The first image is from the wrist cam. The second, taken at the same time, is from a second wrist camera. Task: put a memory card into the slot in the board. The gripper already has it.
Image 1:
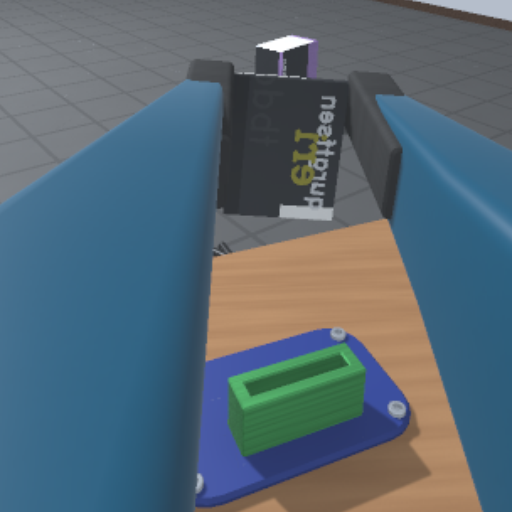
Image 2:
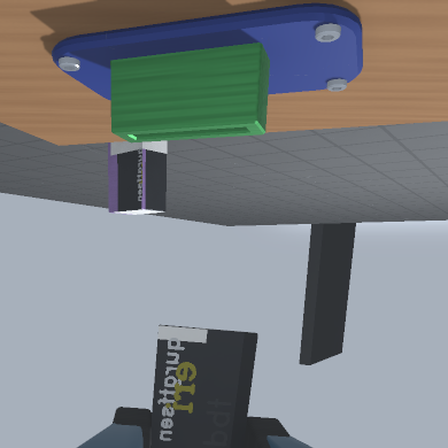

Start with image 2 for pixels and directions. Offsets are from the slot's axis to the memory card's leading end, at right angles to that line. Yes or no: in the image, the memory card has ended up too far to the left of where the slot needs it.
No
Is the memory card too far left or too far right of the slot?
right
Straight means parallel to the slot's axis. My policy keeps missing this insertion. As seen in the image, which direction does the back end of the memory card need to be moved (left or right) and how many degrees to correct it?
Right, 4 degrees
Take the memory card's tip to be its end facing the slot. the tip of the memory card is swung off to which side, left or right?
right
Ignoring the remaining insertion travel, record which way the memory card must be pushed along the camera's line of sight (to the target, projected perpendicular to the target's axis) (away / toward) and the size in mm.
Toward, 1.0 mm
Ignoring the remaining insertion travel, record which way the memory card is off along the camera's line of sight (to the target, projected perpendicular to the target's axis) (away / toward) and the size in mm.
Away, 1.0 mm
